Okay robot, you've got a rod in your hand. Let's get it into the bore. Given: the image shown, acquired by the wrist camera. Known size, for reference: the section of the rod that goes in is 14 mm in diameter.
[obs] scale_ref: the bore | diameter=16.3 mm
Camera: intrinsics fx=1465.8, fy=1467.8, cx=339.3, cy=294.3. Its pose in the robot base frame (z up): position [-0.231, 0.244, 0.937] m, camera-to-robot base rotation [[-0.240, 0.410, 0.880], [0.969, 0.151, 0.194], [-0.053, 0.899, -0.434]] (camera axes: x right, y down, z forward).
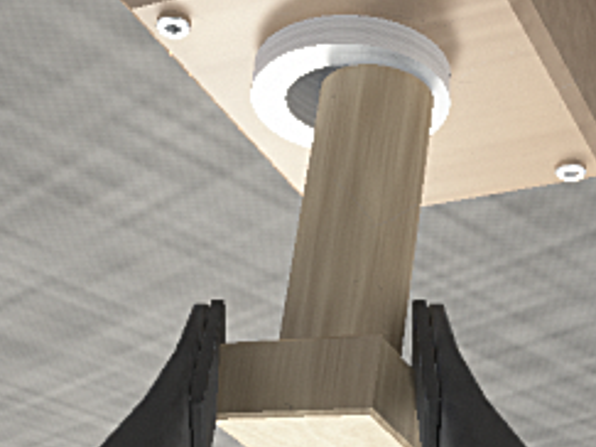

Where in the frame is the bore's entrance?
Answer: (350, 102)
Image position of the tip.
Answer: (377, 96)
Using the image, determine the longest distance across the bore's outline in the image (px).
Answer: 131
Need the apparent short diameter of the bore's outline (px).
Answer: 72
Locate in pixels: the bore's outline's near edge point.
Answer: (351, 64)
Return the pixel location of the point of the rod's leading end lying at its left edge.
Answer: (321, 89)
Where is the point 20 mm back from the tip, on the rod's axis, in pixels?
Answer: (356, 241)
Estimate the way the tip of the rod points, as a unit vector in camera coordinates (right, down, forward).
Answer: [0.14, -0.90, 0.42]
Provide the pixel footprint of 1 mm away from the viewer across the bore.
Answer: 4.5
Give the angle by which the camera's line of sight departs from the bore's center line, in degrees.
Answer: 57
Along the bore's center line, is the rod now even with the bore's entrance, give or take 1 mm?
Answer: Yes
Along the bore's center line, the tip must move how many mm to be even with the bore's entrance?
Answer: 1 mm
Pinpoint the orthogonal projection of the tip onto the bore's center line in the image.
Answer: (350, 107)
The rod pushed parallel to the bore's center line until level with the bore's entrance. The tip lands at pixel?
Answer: (377, 91)
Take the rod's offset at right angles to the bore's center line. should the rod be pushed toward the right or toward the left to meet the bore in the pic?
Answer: toward the left
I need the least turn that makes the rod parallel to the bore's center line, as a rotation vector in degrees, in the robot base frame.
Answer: [-4, -2, 0]
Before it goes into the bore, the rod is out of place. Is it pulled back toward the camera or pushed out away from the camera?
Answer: Pulled back
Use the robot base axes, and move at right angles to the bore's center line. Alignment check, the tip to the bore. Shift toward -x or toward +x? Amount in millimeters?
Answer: 3 mm +x
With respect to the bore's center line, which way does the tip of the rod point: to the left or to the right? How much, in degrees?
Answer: 5 degrees right
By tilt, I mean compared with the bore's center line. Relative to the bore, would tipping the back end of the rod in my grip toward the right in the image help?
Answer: Yes
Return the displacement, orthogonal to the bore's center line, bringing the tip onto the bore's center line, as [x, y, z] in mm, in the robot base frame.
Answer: [3.3, -2.6, 0.0]
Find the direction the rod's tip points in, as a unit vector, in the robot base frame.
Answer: [-0.03, 0.08, -1.00]
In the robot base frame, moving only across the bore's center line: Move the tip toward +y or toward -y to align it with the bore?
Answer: -y
